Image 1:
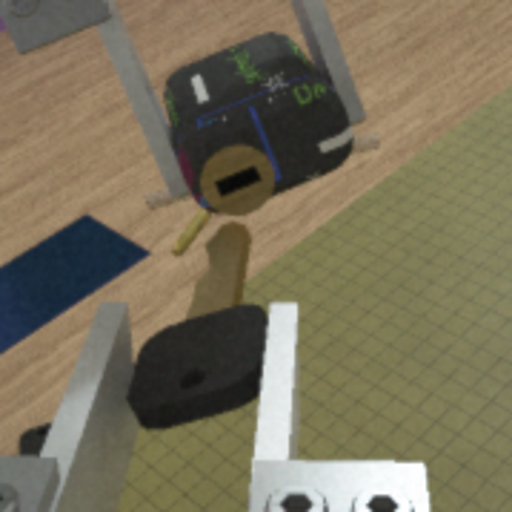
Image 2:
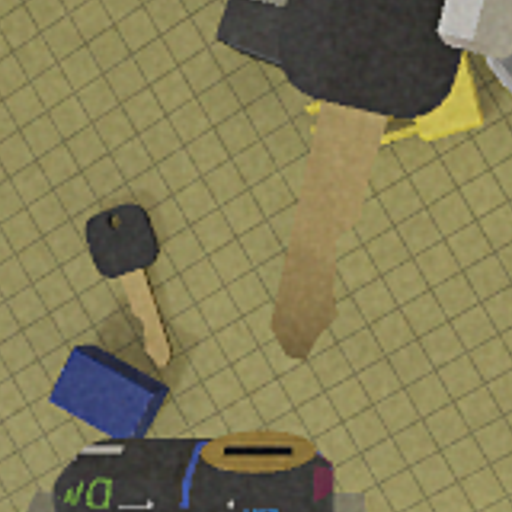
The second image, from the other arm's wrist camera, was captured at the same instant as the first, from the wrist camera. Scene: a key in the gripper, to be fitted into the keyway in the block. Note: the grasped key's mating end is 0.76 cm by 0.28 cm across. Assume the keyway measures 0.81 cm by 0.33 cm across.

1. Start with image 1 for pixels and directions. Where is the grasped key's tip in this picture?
(229, 230)
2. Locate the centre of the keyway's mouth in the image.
(238, 181)
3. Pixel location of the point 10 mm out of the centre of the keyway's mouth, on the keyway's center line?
(245, 201)
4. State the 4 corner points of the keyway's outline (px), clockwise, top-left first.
(214, 181), (255, 164), (261, 180), (220, 197)
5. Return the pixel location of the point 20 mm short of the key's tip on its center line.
(217, 291)
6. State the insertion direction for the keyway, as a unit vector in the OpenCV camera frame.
[-0.20, -0.37, 0.91]
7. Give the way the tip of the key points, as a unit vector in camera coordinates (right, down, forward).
[0.02, -0.45, 0.89]
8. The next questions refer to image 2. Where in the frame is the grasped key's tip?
(296, 355)
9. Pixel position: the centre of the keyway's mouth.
(258, 450)
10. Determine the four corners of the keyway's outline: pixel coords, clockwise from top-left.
(225, 445), (293, 445), (292, 456), (222, 455)
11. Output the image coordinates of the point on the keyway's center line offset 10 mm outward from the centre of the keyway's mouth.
(256, 369)
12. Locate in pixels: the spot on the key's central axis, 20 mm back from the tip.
(335, 189)
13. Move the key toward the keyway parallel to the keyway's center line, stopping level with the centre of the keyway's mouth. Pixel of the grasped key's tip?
(297, 440)
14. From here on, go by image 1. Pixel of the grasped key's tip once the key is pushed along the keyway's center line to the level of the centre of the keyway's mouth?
(222, 207)
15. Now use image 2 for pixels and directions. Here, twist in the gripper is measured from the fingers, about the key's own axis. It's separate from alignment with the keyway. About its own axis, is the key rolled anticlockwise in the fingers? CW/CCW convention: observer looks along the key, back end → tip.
Yes
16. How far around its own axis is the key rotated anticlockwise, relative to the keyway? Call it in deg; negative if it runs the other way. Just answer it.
0
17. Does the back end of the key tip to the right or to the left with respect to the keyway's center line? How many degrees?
Right, 13 degrees
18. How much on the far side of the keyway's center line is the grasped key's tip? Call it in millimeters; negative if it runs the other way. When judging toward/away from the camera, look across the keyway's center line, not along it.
3.2
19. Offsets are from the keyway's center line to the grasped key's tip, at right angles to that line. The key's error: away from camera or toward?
Away from the camera.
